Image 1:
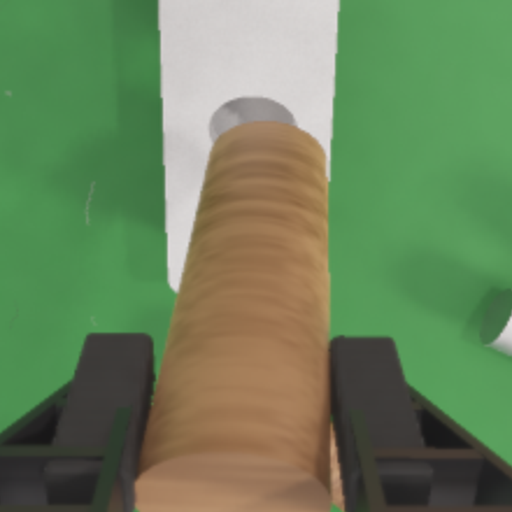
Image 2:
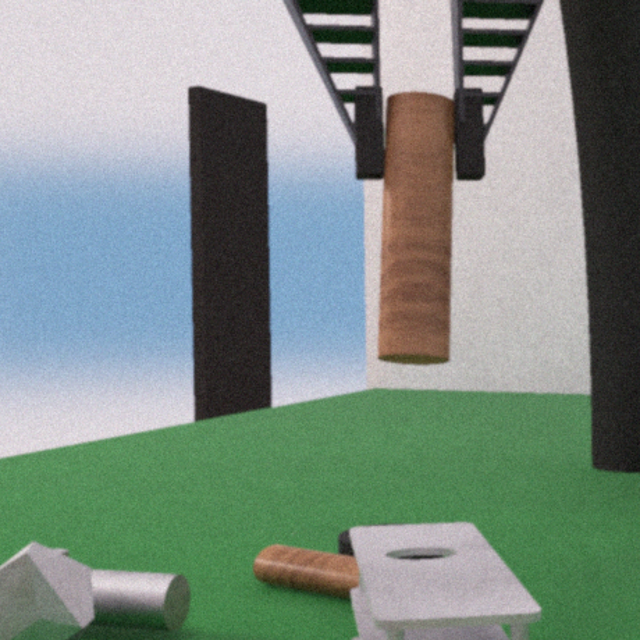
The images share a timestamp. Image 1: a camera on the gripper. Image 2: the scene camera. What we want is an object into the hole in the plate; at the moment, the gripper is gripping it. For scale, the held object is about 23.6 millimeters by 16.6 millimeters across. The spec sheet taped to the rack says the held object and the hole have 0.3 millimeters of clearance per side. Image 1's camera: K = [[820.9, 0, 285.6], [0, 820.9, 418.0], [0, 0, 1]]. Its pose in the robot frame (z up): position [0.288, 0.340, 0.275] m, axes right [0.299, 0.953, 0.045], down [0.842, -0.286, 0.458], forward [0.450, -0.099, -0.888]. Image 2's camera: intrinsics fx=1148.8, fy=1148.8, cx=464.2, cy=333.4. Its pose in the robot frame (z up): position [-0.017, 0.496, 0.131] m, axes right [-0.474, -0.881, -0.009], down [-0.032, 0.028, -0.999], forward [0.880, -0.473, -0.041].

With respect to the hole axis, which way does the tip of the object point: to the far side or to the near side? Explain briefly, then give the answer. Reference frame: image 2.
If it were straight, the object would be seen about 86° from end-on
It's seen about 102° from end-on
Its back end leans 102 - 86 = 16° to the far side, so its tip points to the near side
=> Near side

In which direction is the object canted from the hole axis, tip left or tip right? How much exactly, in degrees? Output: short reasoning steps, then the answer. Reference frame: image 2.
Tip at (413, 359)
50 mm back along its center line: (417, 212)
If it were straight, that would be at (412, 204)
The difference has a component of 5.4 px right
At about 3.06 px/mm, that's 5.4 / 3.06 = 1.8 mm
Its back end leans asin(1.8 / 50) = 2° that way, so its tip points left
=> Left, 2°

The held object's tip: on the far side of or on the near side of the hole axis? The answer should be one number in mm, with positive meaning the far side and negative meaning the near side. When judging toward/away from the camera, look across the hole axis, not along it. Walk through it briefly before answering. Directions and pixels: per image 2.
Tip at (413, 359), hole at (421, 553)
Gap along the axis ≈ 63.9 mm
Pushed straight in, it lands at (415, 555)
Its miss has a component of 2.3 px to the near side
Scale that way ≈ 0.71 px/mm
Offset = 2.3 / 0.71 = 3.2 mm
=> -3.2

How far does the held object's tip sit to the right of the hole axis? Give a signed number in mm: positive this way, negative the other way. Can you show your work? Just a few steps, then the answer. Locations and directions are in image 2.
Tip at (413, 359), hole at (421, 553)
Gap along the axis ≈ 63.9 mm
Pushed straight in, it lands at (415, 555)
Its miss has a component of 5.9 px left
Scale that way ≈ 3.06 px/mm
Offset = 5.9 / 3.06 = 1.9 mm
=> -1.9
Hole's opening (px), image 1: (253, 130)
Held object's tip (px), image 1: (268, 161)
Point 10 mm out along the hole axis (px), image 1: (253, 135)
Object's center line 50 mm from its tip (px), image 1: (252, 307)
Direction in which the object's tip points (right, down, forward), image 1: [0.03, -0.68, 0.74]
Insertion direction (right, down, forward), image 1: [-0.04, -0.46, 0.89]
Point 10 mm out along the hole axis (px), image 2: (421, 523)
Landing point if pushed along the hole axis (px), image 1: (262, 118)

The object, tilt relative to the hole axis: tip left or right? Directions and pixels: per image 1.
Right
